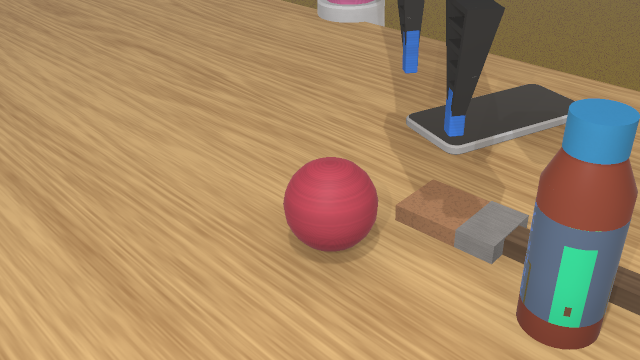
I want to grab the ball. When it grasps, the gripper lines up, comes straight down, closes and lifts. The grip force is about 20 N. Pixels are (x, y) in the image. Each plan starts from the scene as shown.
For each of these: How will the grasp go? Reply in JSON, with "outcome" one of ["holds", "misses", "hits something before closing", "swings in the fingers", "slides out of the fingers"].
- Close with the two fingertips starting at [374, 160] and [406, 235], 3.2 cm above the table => {"outcome": "misses"}
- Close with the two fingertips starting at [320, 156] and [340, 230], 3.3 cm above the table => {"outcome": "holds"}
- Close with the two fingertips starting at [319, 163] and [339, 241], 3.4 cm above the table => {"outcome": "holds"}
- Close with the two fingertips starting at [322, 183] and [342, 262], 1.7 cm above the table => {"outcome": "holds"}
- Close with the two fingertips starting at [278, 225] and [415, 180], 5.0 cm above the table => {"outcome": "misses"}
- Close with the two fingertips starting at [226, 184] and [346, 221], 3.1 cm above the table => {"outcome": "hits something before closing"}
